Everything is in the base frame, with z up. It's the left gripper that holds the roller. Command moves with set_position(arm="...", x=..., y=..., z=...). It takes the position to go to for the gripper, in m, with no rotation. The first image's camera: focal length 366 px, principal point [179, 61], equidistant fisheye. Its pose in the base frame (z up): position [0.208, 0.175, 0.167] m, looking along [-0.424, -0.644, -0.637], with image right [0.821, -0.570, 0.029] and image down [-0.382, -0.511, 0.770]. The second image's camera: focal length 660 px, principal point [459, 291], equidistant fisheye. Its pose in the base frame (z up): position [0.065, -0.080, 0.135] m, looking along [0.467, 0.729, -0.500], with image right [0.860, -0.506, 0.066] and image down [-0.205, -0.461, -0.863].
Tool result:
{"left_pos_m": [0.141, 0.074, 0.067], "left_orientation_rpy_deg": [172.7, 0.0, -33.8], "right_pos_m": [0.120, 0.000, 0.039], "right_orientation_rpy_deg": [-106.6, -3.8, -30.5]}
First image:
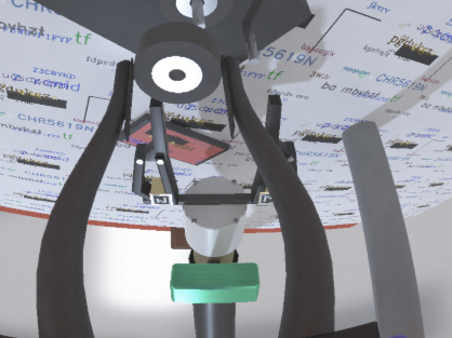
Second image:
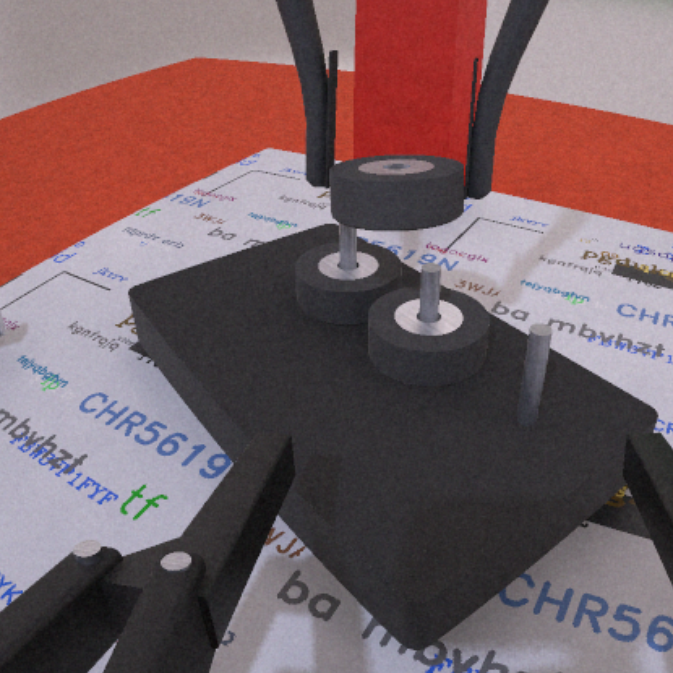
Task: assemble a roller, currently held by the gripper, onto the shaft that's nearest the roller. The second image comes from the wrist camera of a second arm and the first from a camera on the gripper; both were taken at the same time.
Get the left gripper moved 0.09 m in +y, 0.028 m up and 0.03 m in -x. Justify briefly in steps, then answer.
Now at [0.141, 0.074, 0.067]
Move by [-0.030, 0.090, 0.028]
x: 0.141 - 0.030 = 0.111
y: 0.074 + 0.090 = 0.164
z: 0.067 + 0.028 = 0.095
Answer: set_position(arm="left", x=0.111, y=0.164, z=0.095)
